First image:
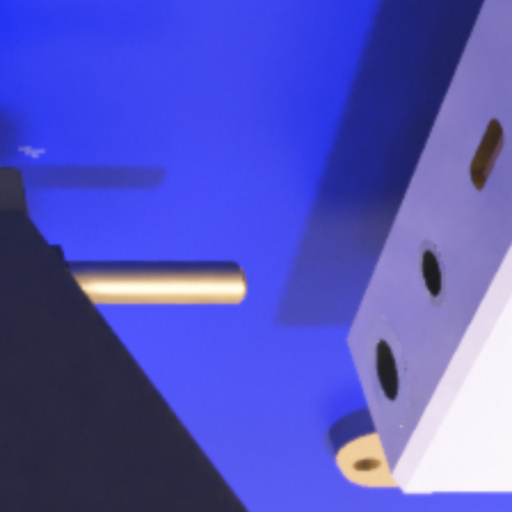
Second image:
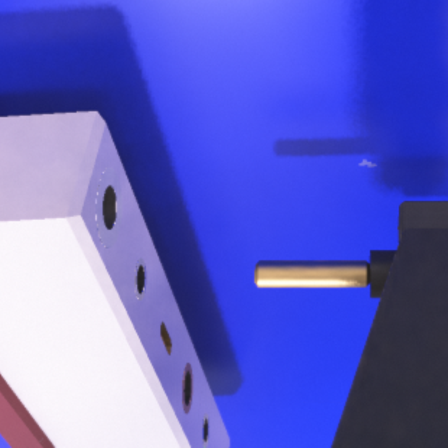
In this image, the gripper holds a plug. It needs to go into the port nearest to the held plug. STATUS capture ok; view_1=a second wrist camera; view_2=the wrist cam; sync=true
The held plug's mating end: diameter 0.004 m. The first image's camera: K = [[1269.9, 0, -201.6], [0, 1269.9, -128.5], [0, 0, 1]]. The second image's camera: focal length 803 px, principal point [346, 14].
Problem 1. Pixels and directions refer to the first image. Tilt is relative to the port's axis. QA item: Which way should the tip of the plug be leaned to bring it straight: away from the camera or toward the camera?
The tip should be leaned 4° toward the camera.
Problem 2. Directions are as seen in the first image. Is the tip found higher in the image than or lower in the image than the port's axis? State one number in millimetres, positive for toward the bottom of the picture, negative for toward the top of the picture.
1
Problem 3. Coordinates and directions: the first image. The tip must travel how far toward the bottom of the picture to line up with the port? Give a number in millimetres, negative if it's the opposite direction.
-1
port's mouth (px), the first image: [431, 272]
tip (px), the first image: [242, 282]
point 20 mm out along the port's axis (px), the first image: [225, 276]
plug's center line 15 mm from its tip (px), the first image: [91, 282]
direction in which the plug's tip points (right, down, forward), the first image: [1.00, 0.00, 0.00]
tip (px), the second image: [255, 273]
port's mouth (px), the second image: [140, 279]
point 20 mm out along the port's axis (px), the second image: [266, 272]
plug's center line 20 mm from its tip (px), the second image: [382, 273]
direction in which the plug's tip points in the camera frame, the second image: [-1.00, 0.00, 0.00]
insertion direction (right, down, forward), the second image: [-1.00, 0.07, 0.03]
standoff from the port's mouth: 18 mm
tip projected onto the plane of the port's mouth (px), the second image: [139, 280]
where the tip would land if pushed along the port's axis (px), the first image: [432, 278]
